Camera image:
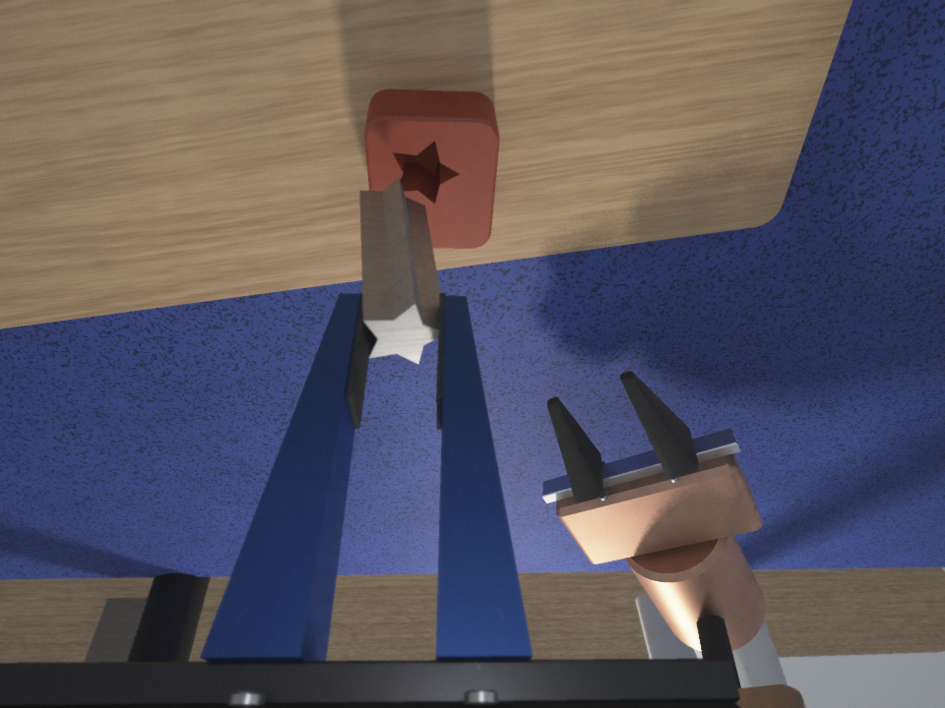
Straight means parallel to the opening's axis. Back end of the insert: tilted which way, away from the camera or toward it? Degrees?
Toward the camera, 2°

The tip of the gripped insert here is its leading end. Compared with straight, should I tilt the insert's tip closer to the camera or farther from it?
Closer to the camera.

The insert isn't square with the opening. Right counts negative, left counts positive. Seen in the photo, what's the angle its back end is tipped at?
-6°

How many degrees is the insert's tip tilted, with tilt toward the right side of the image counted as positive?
-6°

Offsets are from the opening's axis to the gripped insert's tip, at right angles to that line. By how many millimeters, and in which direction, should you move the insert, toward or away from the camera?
5 mm toward the camera

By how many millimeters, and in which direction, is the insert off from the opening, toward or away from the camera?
5 mm away from the camera

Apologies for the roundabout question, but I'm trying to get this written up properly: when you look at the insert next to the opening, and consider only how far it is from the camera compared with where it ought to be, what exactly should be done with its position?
Move it closer to the camera

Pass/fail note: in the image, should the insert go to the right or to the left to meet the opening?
To the right

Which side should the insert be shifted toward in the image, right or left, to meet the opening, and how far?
Right, 10 mm

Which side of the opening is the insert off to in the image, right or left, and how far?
Left, 10 mm
